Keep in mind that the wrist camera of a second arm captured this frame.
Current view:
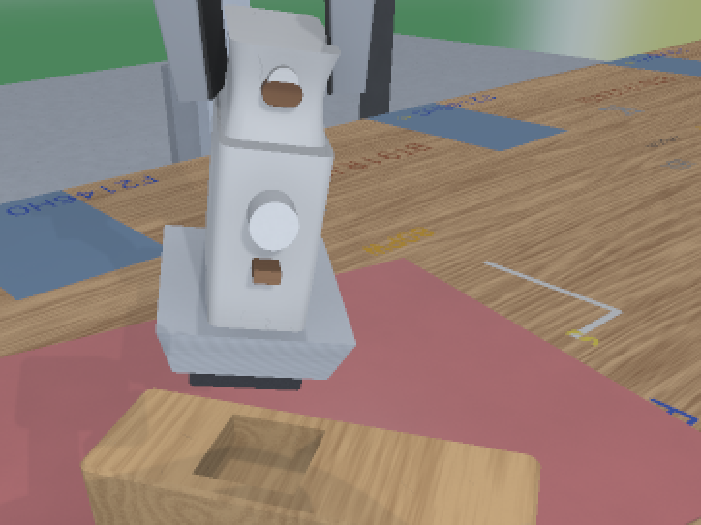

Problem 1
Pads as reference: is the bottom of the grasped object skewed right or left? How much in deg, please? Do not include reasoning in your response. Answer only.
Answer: 12° left

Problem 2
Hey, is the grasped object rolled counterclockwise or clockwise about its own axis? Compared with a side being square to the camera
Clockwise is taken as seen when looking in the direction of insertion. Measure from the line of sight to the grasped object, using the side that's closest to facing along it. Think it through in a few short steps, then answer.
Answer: Across its bottom, its midline runs from (191,356) to (291,361)
Square to the camera, that would run from (192,352) to (291,364)
So it's rolled about 6° counterclockwise
=> counterclockwise

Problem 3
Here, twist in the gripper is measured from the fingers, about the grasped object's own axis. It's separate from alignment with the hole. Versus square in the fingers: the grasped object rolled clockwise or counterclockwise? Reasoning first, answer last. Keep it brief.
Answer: Across its bottom, its midline runs from (191,356) to (291,361)
Square in the fingers, that would run from (192,350) to (291,366)
So it's rolled about 12° counterclockwise
=> counterclockwise

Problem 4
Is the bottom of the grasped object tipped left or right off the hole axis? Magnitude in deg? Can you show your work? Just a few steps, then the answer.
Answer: Bottom at (242,358)
50 mm back along its center line: (268,118)
If it were straight, that would be at (224,112)
The difference has a component of 43.4 px right
At about 5.74 px/mm, that's 43.4 / 5.74 = 7.6 mm
Its top leans asin(7.6 / 50) = 9° that way, so its bottom points left
=> 9° left

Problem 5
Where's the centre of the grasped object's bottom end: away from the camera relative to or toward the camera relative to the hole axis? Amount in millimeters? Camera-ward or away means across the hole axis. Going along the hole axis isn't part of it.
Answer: 0.4 mm away

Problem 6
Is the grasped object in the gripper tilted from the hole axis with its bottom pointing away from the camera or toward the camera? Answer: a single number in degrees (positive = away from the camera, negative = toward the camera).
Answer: 3

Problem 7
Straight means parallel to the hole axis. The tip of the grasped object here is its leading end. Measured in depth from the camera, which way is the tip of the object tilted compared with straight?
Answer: Away from the camera

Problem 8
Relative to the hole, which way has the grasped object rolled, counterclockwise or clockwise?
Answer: counterclockwise

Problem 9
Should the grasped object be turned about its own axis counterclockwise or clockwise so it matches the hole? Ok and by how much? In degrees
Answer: 25° clockwise

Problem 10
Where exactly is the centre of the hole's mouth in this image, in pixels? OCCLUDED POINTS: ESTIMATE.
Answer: (261,451)

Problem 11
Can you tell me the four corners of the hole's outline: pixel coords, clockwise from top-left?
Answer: (233,413), (326,430), (294,495), (191,473)

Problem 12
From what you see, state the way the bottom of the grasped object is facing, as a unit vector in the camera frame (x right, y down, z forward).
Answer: [-0.13, 0.77, 0.63]

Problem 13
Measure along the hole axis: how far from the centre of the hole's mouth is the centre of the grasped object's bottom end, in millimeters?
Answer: 25.6 mm

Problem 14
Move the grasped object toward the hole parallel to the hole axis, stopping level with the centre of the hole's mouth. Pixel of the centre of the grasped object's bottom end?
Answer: (249,451)
